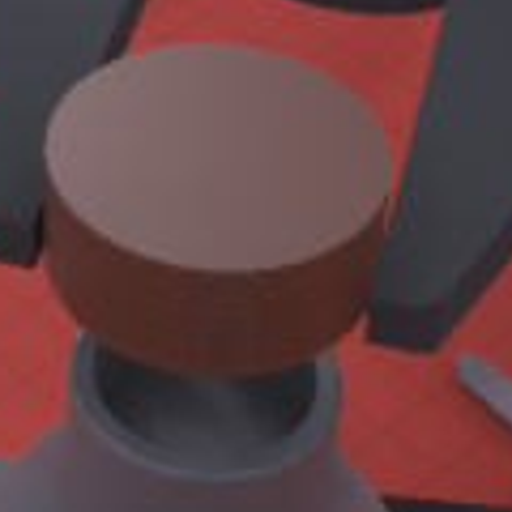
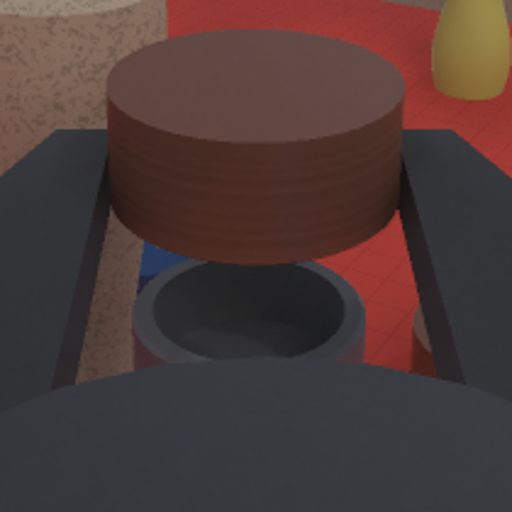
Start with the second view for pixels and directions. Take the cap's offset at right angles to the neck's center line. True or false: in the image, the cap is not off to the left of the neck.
True
